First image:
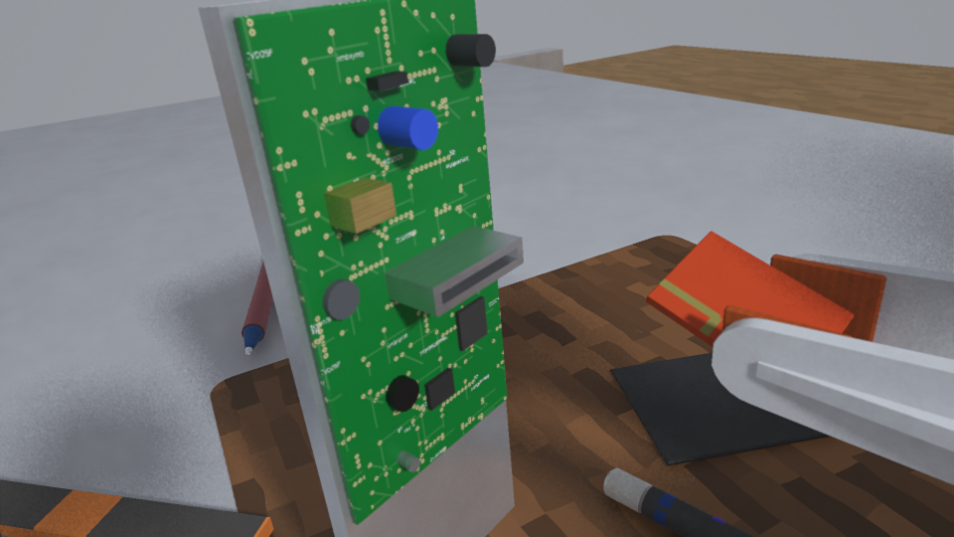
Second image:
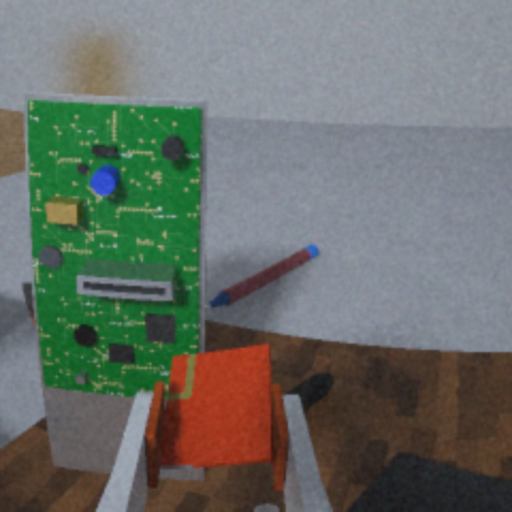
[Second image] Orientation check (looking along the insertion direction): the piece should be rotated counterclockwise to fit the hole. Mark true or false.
False
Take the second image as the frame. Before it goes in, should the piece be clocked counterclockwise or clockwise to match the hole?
clockwise
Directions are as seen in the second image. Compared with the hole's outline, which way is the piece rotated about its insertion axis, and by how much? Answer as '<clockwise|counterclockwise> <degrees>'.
counterclockwise 17
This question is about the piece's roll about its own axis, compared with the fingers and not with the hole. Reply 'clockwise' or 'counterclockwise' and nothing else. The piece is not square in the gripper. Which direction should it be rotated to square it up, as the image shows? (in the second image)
clockwise
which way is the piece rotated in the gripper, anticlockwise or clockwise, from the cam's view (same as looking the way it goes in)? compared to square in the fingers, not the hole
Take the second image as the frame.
anticlockwise
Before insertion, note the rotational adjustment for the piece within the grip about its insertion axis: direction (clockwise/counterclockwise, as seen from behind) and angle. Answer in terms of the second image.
Clockwise, 17°
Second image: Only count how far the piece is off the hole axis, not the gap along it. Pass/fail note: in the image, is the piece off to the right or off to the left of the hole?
Off to the right
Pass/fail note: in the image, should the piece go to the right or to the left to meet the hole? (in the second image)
To the left
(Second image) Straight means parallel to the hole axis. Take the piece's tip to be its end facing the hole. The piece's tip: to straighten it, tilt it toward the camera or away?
Away, by 21°.
